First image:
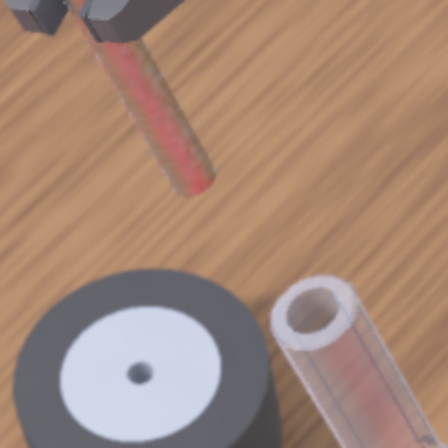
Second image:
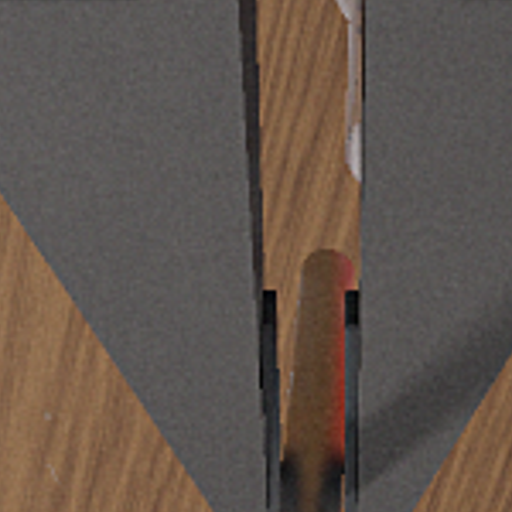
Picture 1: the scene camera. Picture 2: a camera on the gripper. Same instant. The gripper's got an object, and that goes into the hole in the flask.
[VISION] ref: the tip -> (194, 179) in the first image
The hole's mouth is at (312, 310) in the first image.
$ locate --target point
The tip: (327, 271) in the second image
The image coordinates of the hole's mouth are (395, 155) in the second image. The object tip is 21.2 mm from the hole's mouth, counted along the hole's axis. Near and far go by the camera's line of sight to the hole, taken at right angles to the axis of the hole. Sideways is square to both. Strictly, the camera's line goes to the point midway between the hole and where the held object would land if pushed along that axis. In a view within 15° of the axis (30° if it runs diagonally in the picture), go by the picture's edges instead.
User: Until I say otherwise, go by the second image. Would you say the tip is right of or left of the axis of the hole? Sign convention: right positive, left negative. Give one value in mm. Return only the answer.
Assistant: -6

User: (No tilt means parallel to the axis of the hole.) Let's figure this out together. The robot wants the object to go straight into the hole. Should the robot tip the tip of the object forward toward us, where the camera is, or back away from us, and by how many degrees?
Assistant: Forward toward us, 2 degrees.

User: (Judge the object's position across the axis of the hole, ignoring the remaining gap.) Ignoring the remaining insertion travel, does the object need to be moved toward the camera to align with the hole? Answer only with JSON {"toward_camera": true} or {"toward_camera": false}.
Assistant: {"toward_camera": false}

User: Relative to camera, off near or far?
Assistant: Near

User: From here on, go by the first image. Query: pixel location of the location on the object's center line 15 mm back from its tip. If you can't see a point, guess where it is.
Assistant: (140, 83)

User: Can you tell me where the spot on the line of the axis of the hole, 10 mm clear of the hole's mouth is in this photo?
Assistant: (280, 256)

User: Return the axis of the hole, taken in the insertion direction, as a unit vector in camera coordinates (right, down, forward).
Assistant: [0.36, 0.61, 0.70]

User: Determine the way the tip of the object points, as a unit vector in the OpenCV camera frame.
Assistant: [0.36, 0.65, 0.67]

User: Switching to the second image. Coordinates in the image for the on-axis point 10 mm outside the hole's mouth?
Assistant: (396, 210)

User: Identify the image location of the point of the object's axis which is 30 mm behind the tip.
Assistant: (311, 484)

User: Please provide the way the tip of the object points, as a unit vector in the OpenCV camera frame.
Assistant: [0.05, -0.65, 0.76]

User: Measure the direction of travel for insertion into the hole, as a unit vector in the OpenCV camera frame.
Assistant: [0.03, -0.68, 0.74]

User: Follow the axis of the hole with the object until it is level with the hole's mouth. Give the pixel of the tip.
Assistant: (332, 148)

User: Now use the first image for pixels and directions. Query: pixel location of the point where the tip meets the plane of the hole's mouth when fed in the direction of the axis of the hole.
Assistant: (265, 297)

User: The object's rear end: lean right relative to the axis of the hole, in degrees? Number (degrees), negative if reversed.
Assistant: 1
